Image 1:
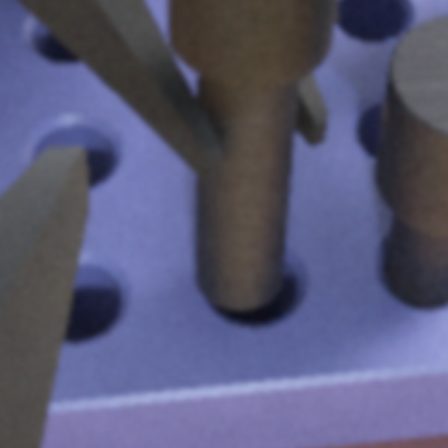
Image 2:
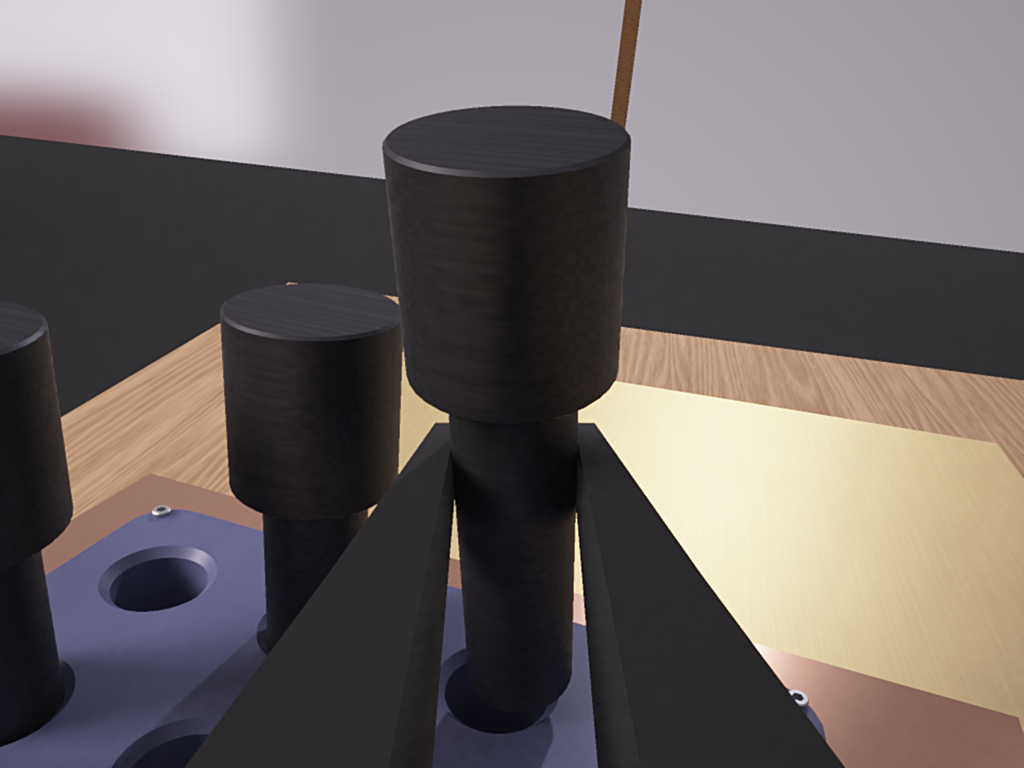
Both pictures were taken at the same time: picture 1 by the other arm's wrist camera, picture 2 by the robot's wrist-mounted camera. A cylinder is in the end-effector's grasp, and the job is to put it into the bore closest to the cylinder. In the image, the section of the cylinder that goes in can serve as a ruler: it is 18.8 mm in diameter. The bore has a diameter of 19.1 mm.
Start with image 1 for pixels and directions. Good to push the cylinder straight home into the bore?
No. Swing the cylinder's upper end 11° toward the viewer, pivoting on its bottom. Shift the cylinder 3 mm to the right and 2 mm away from the viewer. Then guide it straight in.
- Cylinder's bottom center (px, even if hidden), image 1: (238, 278)
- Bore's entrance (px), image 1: (254, 280)
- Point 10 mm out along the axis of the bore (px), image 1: (255, 256)
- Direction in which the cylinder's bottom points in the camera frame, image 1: [-0.07, 0.77, 0.64]
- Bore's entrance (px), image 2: (497, 685)
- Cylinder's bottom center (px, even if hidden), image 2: (520, 671)
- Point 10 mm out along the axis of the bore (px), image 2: (501, 642)
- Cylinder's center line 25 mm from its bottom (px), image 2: (517, 571)
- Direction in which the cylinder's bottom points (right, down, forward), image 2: [0.02, 0.85, 0.53]
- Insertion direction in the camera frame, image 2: [-0.09, 0.92, 0.38]
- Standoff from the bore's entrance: 4 mm
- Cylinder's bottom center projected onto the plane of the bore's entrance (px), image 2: (518, 687)
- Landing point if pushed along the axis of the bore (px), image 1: (238, 287)
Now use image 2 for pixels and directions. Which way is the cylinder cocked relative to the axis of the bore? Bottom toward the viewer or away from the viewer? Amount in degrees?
Away, 10°
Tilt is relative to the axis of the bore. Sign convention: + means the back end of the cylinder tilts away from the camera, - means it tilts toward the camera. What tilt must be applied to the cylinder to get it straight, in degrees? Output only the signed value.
+10
